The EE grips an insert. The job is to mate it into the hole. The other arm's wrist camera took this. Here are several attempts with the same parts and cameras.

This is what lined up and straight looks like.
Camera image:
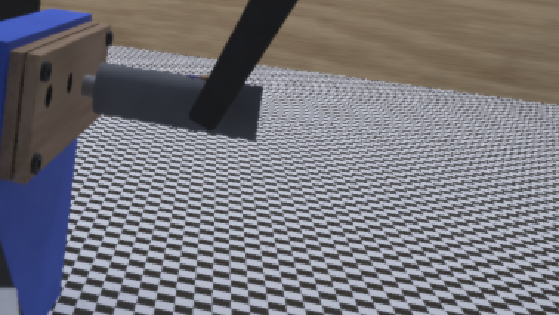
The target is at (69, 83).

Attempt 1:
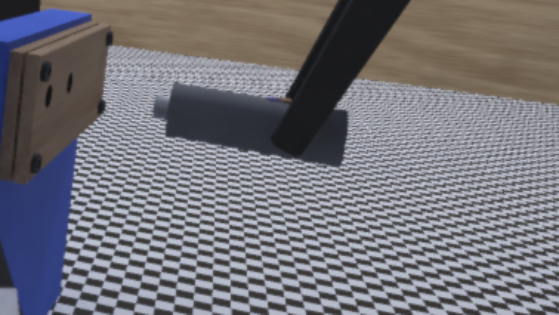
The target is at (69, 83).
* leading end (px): (154, 106)

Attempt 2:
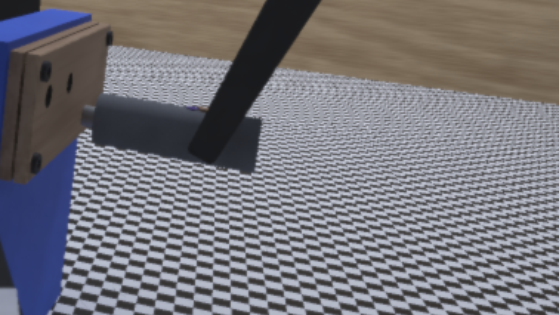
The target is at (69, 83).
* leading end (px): (83, 115)

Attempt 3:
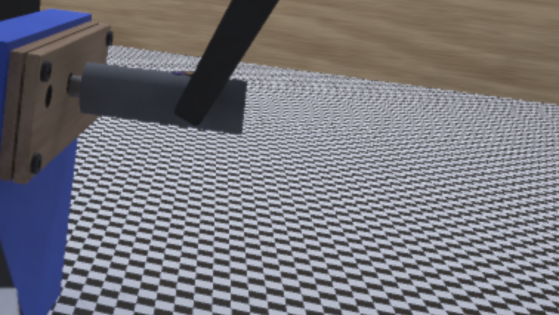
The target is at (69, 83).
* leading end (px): (70, 85)

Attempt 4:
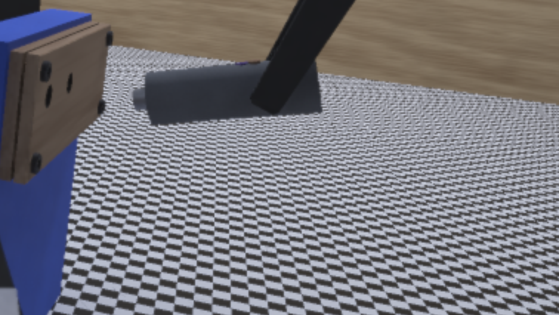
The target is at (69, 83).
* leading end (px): (134, 99)
